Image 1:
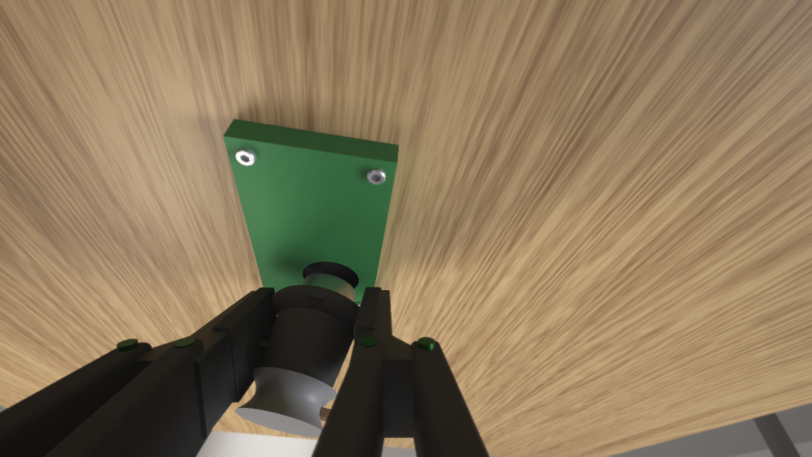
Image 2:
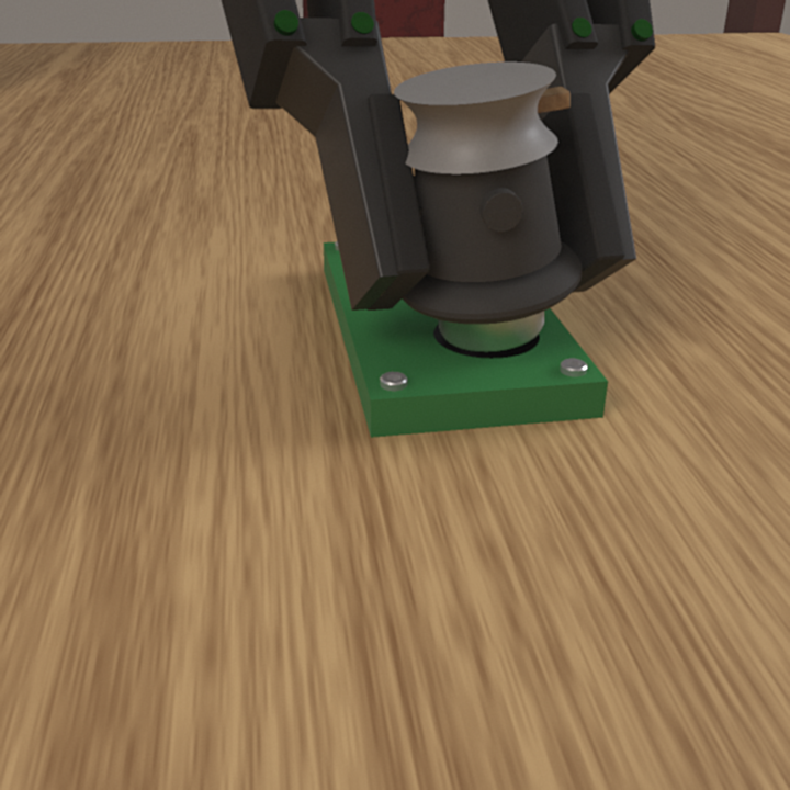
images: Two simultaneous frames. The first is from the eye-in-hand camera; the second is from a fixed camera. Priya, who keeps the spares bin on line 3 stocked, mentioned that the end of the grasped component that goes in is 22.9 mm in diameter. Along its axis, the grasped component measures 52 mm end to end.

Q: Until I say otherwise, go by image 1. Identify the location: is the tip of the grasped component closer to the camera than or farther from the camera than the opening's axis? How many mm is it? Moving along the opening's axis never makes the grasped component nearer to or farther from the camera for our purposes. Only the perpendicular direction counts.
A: 2.7 mm farther

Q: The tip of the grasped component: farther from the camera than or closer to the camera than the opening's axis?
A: farther

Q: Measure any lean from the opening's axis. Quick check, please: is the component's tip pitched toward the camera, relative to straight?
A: Yes

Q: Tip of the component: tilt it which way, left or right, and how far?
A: 7° to the left

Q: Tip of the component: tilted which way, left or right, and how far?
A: 7° to the right
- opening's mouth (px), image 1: (330, 278)
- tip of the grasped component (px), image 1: (330, 288)
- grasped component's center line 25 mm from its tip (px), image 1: (309, 344)
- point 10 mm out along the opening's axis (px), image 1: (326, 299)
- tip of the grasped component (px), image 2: (491, 326)
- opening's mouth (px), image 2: (486, 334)
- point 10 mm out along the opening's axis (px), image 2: (488, 292)
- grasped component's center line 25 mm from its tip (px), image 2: (483, 218)
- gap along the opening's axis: 3.2 mm
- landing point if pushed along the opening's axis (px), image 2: (490, 339)
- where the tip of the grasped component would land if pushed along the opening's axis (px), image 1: (331, 281)
